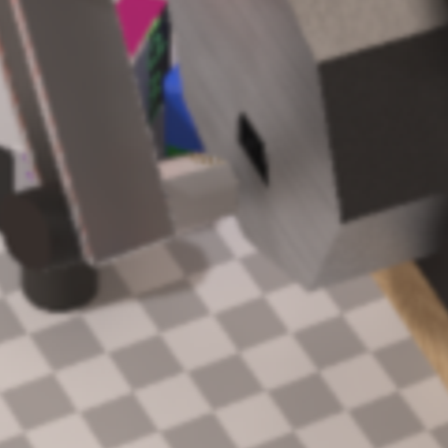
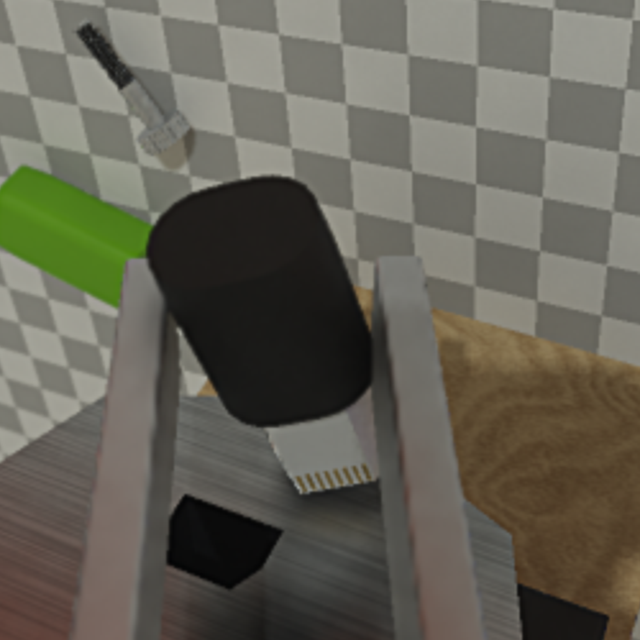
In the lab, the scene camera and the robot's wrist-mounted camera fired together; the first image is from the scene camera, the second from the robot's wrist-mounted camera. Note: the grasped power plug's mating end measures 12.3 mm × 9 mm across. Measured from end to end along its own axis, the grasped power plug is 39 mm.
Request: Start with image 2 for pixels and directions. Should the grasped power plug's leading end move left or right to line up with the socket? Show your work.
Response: Leading end at (336, 454), socket at (214, 542)
Gap along the axis ≈ 2.8 mm
Pushed straight in, it lands at (336, 469)
Its miss has a component of 128.0 px right
Scale that way ≈ 8.86 px/mm
Offset = 128.0 / 8.86 = 14.4 mm
Final answer: left
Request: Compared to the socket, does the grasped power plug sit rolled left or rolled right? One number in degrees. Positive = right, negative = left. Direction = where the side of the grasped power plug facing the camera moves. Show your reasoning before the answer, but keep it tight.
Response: Across its leading end, its midline runs from (284, 463) to (389, 444)
Matched to the socket, that would run from (289, 442) to (385, 466)
So it's rolled about 26° right
Final answer: 26
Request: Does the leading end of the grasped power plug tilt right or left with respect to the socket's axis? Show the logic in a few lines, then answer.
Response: Leading end at (336, 454)
30 mm back along its center line: (260, 292)
If it were straight, that would be at (331, 256)
The difference has a component of 73.8 px left
At about 10.35 px/mm, that's 73.8 / 10.35 = 7.1 mm
Its rear end leans asin(7.1 / 30) = 14° that way, so its leading end points right
Final answer: right
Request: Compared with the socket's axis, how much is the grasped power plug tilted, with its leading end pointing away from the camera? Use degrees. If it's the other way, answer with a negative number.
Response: 6
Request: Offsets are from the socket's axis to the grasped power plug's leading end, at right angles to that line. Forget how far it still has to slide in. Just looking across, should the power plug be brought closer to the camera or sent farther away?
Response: closer
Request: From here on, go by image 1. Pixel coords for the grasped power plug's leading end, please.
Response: (217, 182)
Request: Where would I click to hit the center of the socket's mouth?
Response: (252, 146)
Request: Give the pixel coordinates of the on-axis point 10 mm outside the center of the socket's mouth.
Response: (198, 162)
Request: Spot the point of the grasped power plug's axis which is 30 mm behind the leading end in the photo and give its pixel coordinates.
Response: (71, 220)
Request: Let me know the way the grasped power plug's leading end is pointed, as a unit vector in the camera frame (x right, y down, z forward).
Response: [0.79, -0.21, 0.58]
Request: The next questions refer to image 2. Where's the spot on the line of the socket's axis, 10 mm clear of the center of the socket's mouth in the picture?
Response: (206, 486)
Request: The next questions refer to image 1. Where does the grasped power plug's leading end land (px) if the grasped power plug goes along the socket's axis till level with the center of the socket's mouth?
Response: (232, 177)
